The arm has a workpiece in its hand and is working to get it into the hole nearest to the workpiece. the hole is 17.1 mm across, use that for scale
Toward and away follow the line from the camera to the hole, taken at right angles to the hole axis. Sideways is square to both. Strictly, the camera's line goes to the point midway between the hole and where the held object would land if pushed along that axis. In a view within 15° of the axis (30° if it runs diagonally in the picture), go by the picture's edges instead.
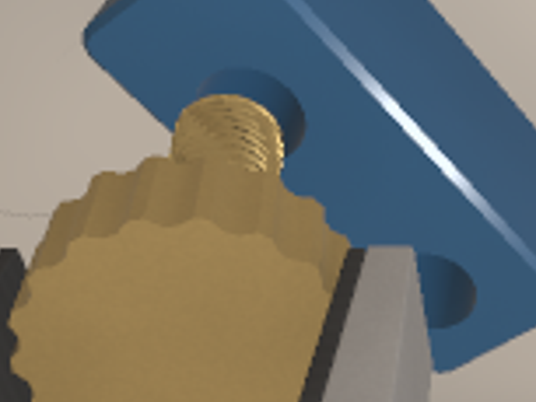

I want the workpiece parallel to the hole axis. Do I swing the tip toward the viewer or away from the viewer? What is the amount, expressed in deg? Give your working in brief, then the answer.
If it were straight, the workpiece would be seen about 36° from end-on
It's seen about 28° from end-on
Its rear end leans 36 - 28 = 8° toward the viewer, so its tip points away from the viewer
Final answer: Toward, 8°
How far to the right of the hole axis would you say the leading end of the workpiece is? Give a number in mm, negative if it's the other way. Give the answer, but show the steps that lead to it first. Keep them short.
Tip at (230, 139), hole at (250, 116)
Gap along the axis ≈ 7.9 mm
Pushed straight in, it lands at (243, 112)
Its miss has a component of 8.0 px to the left
Scale that way ≈ 6.85 px/mm
Offset = 8.0 / 6.85 = 1.2 mm
Final answer: -1.2
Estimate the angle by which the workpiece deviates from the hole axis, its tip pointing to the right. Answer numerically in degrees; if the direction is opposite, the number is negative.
-7
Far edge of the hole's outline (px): (231, 155)
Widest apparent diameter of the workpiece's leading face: 102 px
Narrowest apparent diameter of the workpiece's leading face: 84 px
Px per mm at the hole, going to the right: 6.8
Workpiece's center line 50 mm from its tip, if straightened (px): (118, 360)
